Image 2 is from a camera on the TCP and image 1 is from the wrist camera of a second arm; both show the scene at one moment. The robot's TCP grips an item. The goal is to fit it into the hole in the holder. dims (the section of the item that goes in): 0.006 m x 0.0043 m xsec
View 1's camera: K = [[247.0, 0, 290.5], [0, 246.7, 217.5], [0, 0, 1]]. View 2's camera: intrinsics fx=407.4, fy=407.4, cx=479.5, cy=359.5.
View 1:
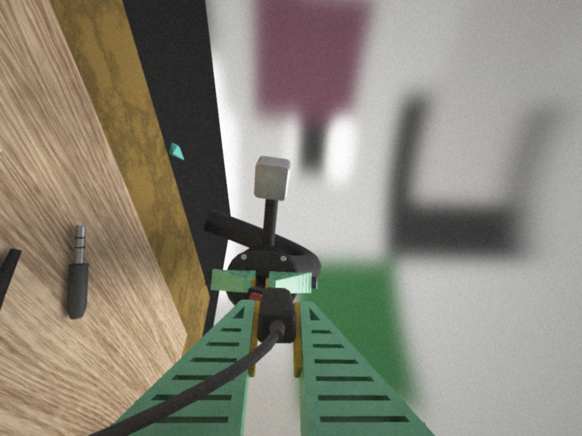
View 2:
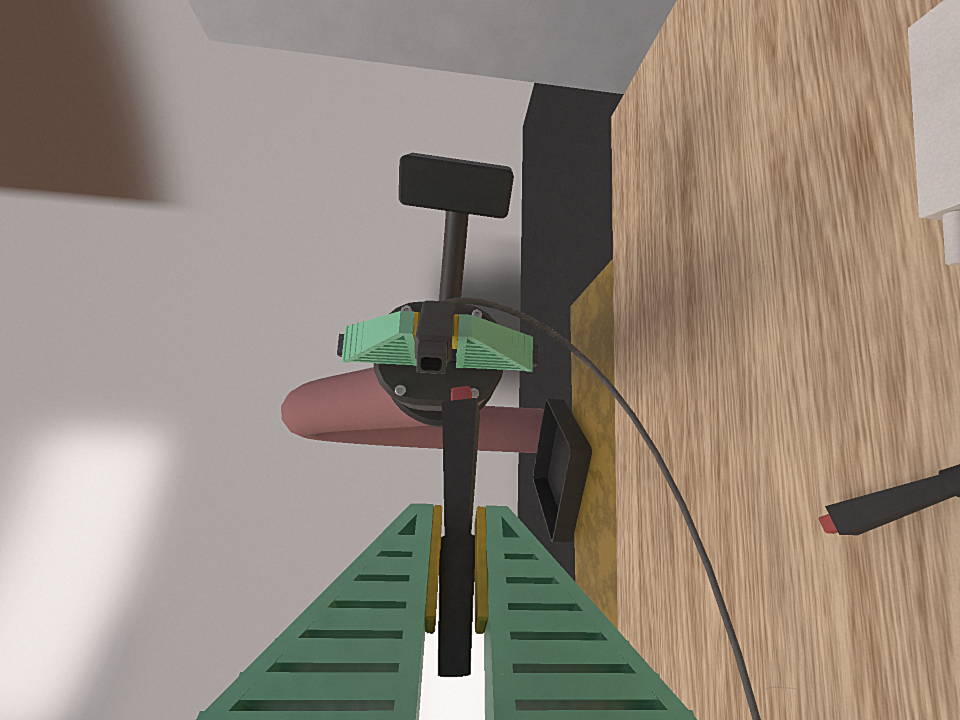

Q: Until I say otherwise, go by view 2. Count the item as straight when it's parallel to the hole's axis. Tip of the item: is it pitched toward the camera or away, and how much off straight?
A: Toward, 9°
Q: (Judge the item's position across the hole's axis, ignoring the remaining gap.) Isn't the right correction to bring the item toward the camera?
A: Yes
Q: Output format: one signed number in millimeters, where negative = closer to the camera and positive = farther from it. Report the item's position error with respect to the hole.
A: 4
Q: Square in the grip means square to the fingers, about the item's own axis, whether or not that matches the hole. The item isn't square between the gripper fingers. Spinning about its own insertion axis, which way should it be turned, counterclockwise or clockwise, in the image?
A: clockwise
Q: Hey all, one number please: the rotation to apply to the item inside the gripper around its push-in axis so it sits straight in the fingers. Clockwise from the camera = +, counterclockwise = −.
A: 13°
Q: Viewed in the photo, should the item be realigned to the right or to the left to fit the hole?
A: Left
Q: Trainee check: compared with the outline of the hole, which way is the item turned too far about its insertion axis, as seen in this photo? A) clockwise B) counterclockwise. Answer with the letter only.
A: B
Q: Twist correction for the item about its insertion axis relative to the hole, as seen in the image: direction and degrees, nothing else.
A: clockwise 13°
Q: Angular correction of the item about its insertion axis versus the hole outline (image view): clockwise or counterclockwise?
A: clockwise
